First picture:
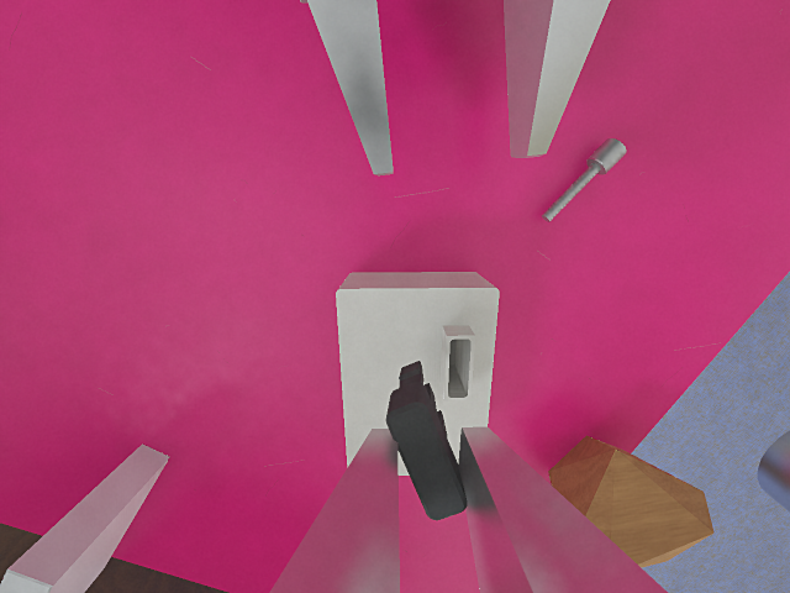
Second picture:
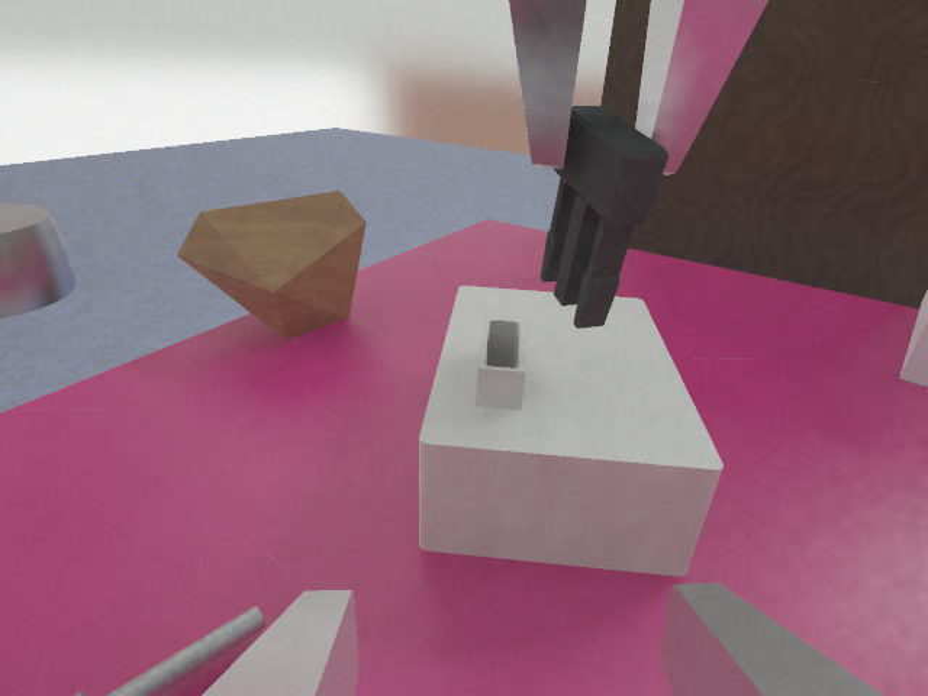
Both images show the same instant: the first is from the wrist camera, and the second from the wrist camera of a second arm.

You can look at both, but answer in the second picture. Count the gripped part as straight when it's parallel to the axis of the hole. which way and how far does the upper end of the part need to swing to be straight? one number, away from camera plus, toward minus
+10°
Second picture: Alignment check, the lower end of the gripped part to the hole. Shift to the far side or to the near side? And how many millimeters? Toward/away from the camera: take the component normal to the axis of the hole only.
3.7 mm to the near side
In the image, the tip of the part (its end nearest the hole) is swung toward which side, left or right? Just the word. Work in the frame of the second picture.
left
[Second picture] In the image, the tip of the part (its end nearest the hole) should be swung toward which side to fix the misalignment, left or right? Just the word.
right
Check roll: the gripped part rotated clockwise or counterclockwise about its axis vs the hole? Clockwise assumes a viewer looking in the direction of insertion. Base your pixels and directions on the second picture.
counterclockwise
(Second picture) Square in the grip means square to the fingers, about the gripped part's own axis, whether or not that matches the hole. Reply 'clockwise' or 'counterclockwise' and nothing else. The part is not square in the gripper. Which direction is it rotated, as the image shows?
counterclockwise
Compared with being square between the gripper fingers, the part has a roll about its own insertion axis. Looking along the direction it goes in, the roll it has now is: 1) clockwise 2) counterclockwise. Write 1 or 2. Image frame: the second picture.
2
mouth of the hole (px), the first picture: (459, 369)
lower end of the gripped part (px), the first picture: (422, 392)
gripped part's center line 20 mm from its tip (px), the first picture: (423, 416)
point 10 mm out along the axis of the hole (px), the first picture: (464, 381)
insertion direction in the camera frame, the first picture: [-0.02, -0.28, 0.96]
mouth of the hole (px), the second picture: (503, 342)
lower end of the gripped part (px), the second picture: (570, 300)
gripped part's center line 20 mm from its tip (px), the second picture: (587, 231)
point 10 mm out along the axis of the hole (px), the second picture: (506, 308)
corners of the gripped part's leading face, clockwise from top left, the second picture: (539, 277), (564, 275), (604, 325), (577, 329)
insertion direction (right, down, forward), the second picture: [-0.04, 0.87, 0.49]
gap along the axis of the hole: 12.7 mm
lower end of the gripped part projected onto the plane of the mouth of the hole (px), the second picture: (564, 342)
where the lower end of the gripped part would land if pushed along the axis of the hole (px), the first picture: (419, 375)
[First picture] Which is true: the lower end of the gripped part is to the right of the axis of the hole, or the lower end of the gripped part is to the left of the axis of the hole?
left
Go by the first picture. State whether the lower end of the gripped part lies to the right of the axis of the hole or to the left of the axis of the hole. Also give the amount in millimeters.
16.8 mm left
